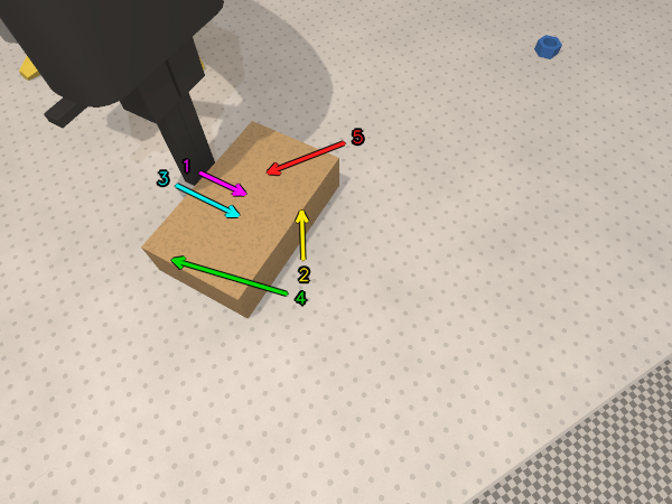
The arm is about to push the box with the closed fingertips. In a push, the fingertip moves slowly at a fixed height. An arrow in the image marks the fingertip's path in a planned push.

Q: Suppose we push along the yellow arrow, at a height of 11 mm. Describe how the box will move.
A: It slides, and turns counterclockwise by about 10° (seen from above).
